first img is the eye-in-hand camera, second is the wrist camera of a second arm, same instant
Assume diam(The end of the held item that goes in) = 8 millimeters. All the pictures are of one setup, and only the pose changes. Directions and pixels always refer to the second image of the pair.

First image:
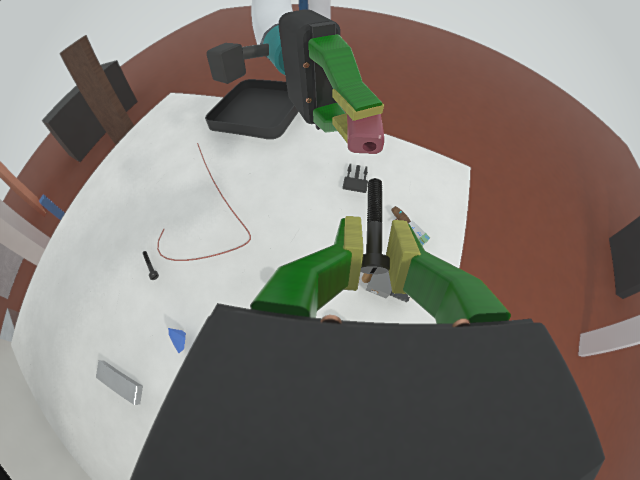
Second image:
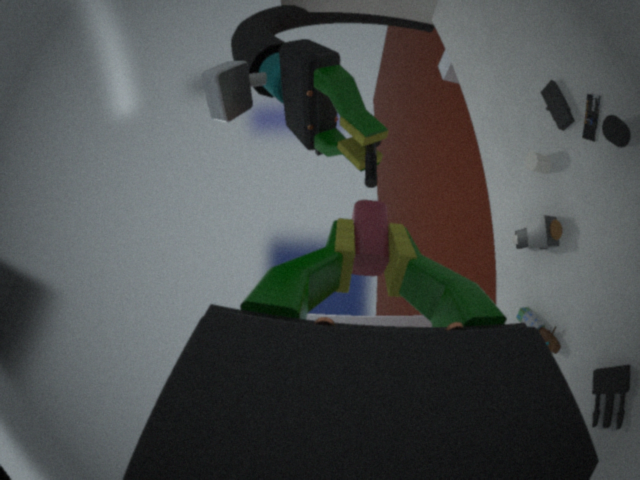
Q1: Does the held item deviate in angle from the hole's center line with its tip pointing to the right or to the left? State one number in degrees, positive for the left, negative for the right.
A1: 2
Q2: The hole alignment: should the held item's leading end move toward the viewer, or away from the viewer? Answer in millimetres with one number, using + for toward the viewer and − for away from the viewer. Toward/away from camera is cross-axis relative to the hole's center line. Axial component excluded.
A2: 2.1
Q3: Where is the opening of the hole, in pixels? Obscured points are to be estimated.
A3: [369, 214]
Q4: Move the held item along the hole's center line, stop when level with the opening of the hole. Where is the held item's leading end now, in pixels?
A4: [371, 216]
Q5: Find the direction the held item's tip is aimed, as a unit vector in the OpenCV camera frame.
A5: [-0.11, 0.85, -0.51]

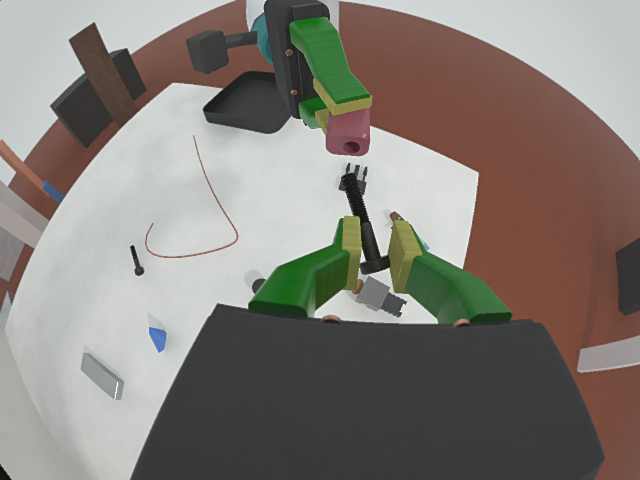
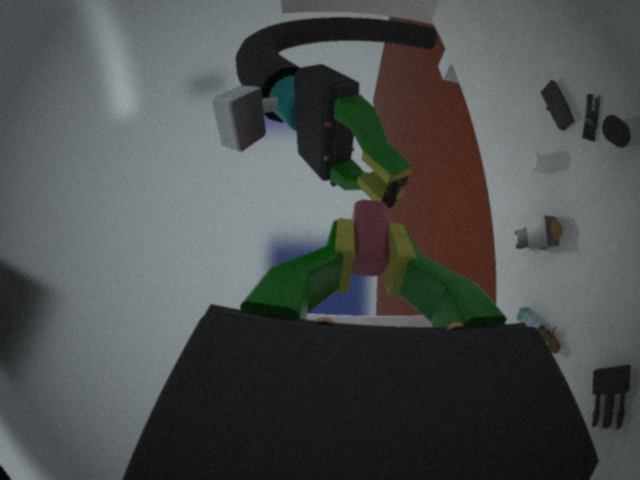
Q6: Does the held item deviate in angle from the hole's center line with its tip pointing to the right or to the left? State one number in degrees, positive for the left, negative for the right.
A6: 12
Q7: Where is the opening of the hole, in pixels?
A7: [369, 214]
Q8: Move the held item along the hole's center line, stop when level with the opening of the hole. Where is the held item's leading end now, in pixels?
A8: [388, 215]
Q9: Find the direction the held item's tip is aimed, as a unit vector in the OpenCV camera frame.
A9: [-0.36, 0.50, -0.78]

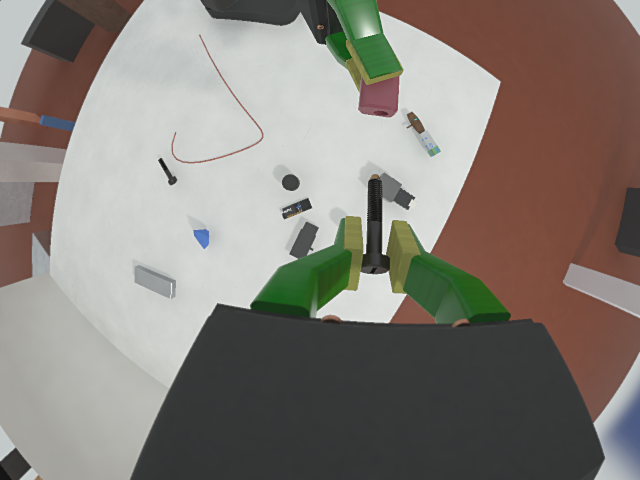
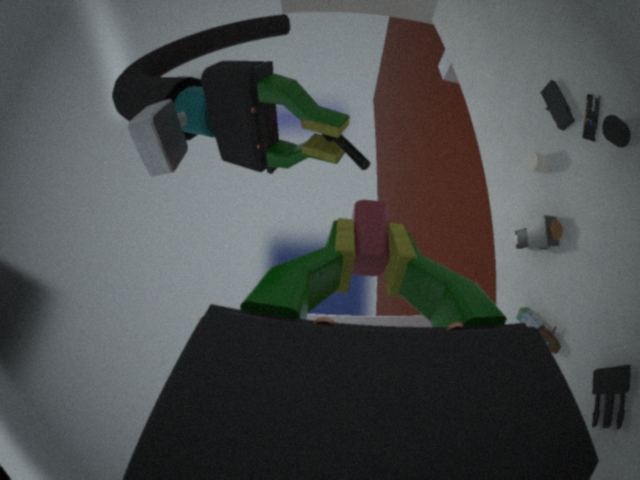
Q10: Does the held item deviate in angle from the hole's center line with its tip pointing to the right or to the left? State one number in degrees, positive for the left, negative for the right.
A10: -33
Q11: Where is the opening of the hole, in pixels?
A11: [369, 214]
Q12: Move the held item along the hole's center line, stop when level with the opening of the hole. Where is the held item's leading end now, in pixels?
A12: [366, 214]
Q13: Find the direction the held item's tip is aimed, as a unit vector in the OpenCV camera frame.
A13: [0.47, 0.73, -0.50]

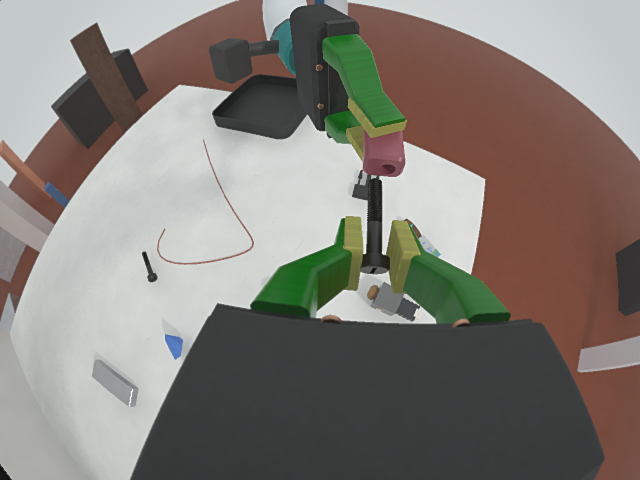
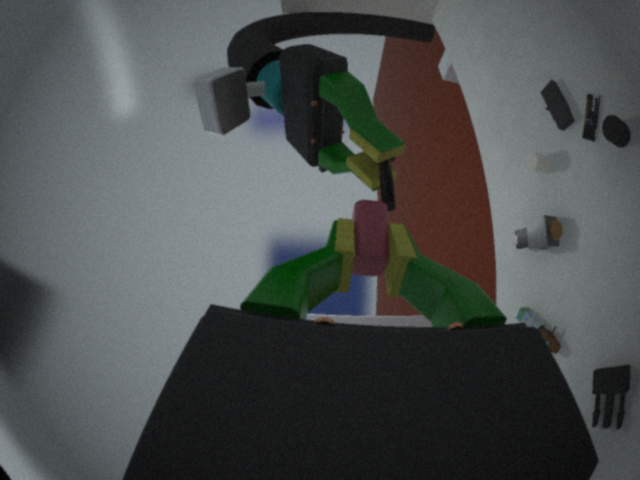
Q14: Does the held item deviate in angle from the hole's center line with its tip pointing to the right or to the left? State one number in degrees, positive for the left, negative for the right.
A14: 0
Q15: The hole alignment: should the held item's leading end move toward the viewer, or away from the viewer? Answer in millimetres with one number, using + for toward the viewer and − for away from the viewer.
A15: -3.1
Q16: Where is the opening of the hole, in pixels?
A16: [369, 214]
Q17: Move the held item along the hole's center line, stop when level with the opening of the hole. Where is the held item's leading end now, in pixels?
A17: [388, 210]
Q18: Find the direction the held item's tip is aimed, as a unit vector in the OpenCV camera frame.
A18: [-0.10, 0.82, -0.56]
